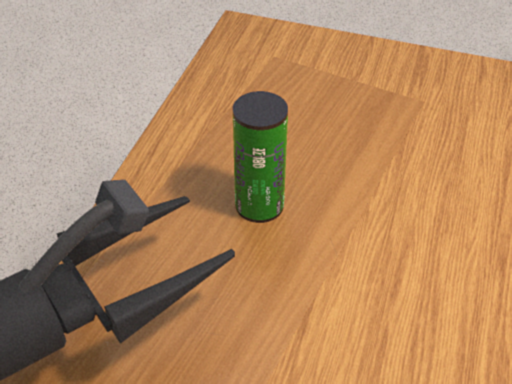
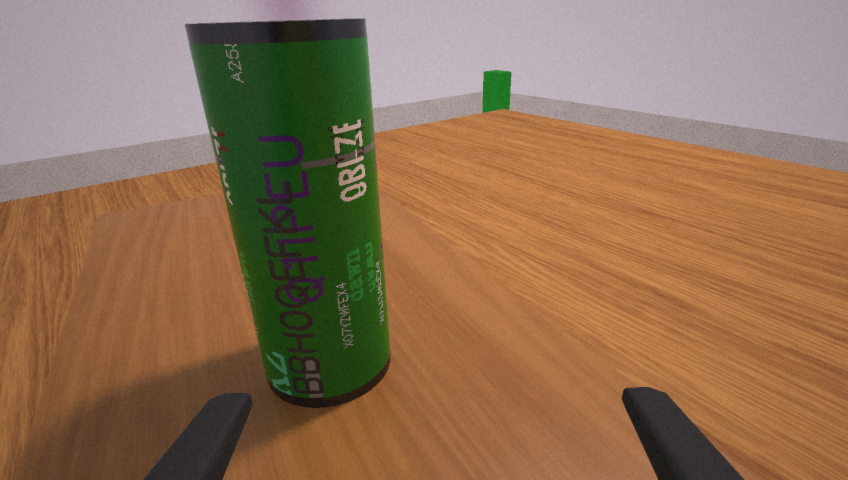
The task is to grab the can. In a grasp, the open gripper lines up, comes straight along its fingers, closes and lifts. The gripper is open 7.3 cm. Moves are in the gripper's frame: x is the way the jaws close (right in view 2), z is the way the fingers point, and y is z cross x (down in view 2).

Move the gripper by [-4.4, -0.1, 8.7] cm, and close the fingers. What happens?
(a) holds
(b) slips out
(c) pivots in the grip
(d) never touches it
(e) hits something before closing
a
